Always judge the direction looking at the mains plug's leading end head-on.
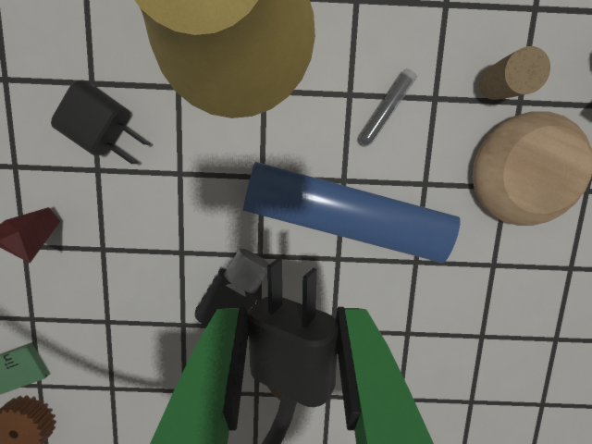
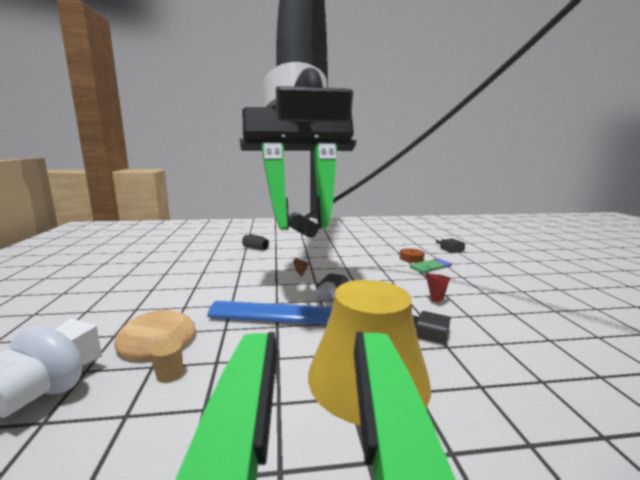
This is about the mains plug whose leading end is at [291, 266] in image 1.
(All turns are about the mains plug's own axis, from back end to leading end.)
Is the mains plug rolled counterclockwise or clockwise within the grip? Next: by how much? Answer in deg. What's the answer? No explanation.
31.0° clockwise

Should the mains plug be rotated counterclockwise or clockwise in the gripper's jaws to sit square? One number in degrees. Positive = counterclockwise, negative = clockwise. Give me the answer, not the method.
31.0
